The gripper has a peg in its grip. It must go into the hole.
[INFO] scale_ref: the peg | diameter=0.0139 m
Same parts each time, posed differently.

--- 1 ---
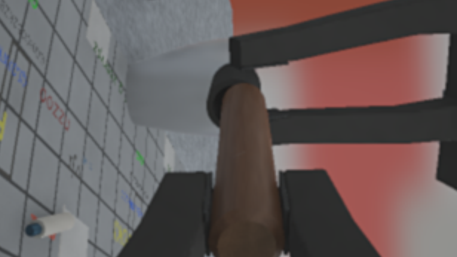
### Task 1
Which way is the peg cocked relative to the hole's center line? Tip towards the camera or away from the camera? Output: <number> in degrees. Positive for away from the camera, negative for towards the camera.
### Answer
0
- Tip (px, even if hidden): (244, 102)
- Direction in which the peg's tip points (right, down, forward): [-0.01, -0.44, 0.90]

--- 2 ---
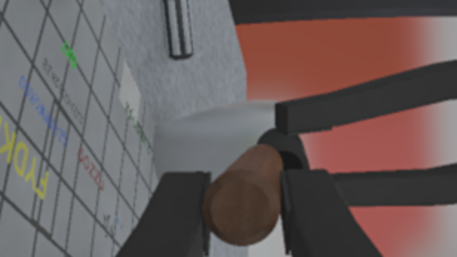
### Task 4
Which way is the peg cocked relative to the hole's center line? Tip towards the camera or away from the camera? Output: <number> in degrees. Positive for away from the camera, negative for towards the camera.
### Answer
12
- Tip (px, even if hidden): (261, 164)
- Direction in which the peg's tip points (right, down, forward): [0.07, -0.15, 0.99]

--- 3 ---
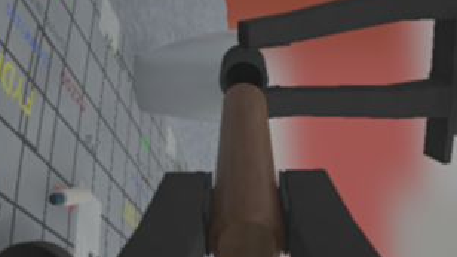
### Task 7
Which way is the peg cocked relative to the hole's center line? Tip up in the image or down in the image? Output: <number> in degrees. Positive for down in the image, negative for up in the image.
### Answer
0
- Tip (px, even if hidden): (244, 102)
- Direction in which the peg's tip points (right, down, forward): [-0.01, -0.44, 0.90]

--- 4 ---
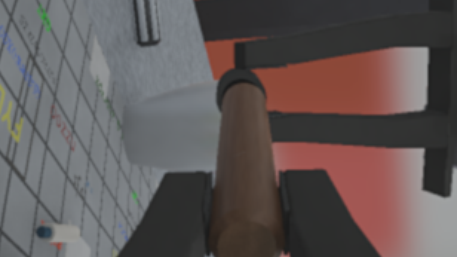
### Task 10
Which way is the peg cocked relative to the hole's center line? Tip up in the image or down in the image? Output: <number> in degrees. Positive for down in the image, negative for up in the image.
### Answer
-8
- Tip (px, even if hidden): (244, 102)
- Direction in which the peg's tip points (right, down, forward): [-0.01, -0.44, 0.90]

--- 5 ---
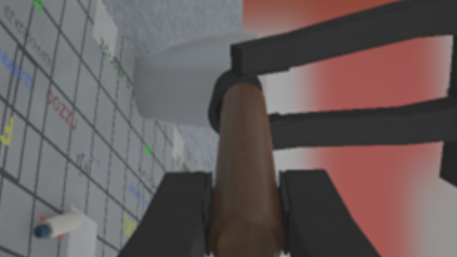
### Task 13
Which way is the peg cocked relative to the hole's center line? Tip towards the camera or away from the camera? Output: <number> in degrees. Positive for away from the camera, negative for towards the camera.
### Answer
2
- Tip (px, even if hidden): (244, 102)
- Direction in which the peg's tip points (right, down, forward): [-0.01, -0.44, 0.90]

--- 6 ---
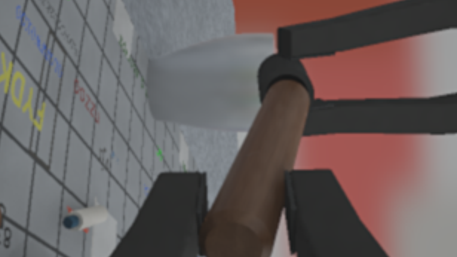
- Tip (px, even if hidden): (288, 99)
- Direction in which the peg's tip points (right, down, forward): [0.18, -0.45, 0.88]

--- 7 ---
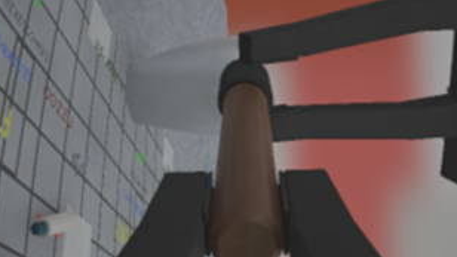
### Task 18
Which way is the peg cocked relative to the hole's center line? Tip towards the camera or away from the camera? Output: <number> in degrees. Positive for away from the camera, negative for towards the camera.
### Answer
0
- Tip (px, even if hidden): (245, 102)
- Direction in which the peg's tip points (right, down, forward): [0.00, -0.44, 0.90]
